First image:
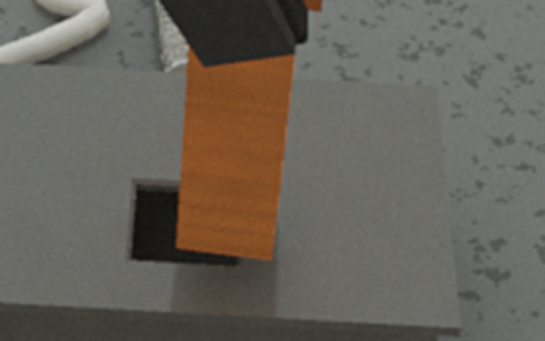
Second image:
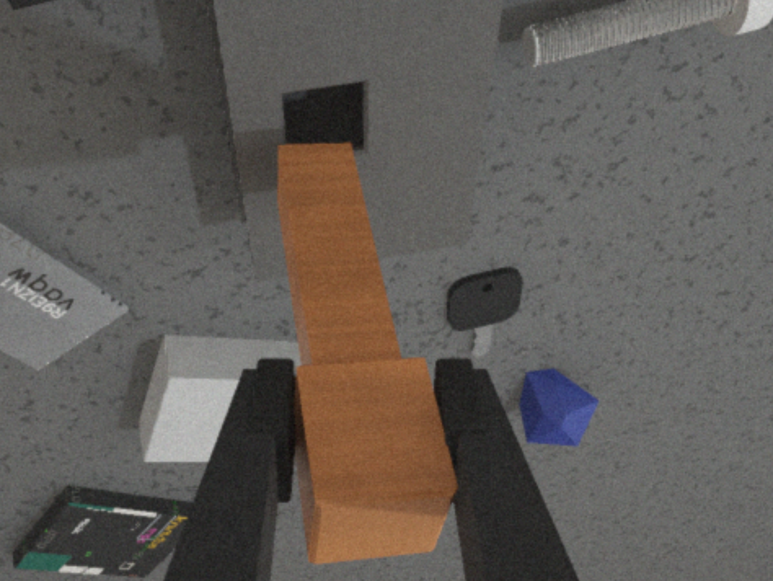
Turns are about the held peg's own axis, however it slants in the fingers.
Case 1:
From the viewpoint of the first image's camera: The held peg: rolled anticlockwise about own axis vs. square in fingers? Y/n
no

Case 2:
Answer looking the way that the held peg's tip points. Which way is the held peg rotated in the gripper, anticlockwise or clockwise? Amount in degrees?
5 degrees clockwise

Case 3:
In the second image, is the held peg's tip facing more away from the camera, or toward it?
away
